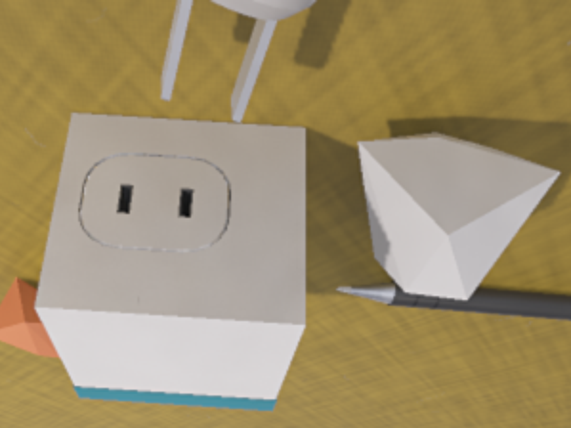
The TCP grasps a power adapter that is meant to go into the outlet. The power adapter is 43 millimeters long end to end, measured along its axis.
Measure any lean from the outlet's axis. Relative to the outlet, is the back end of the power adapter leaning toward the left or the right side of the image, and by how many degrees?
Toward the right side, 16 degrees
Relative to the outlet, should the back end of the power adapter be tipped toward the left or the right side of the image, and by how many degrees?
Toward the left side, 16 degrees
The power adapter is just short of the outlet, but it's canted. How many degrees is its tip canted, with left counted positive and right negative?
+16°
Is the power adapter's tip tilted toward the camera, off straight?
Yes.
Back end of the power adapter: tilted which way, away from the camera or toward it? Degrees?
Away from the camera, 8°
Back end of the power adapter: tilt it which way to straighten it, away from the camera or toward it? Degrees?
Toward the camera, 8°
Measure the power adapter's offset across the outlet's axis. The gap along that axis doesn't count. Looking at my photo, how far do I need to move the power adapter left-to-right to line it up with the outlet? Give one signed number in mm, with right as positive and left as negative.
-9.2 mm
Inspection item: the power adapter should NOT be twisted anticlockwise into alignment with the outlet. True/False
True
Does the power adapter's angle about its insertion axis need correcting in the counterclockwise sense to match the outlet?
No.
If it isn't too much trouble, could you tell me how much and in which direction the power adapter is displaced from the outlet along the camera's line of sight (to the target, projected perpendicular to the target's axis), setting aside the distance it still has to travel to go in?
2.8 mm away from the camera
